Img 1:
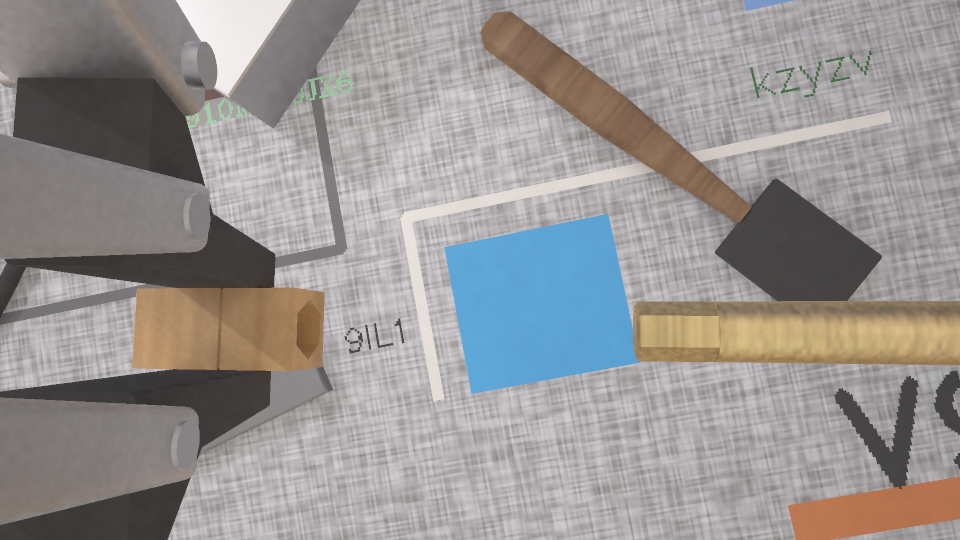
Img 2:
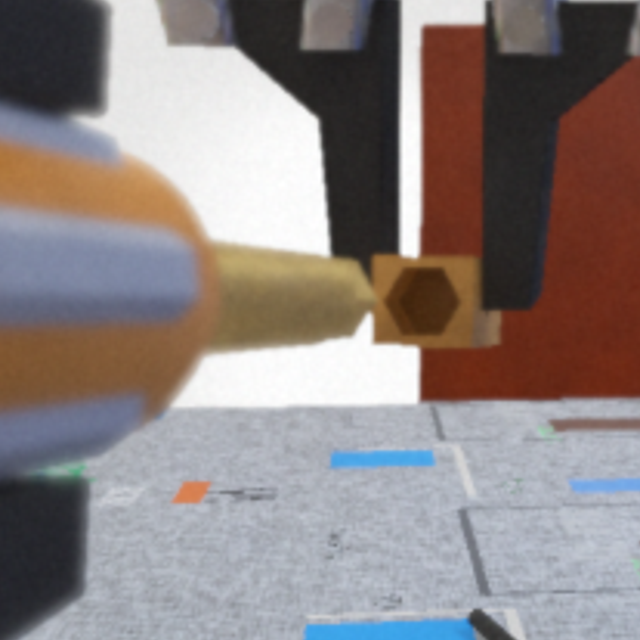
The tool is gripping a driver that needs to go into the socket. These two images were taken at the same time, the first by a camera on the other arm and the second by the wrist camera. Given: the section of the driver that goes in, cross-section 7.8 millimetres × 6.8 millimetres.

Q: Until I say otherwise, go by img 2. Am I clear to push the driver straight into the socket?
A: Yes. It's lined up and straight, so guide it straight in.
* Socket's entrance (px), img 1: (308, 329)
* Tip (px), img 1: (634, 331)
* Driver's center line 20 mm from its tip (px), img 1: (796, 332)
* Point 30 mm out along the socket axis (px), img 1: (518, 330)
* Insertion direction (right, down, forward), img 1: [-0.99, 0.01, 0.15]
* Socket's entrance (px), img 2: (422, 301)
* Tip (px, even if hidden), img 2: (334, 299)
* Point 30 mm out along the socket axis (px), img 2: (368, 300)
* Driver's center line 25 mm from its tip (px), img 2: (261, 298)
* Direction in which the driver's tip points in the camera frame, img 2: [0.00, 0.09, 1.00]
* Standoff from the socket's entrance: 45.3 mm
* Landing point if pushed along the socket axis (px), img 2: (422, 301)
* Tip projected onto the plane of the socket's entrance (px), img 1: (308, 329)
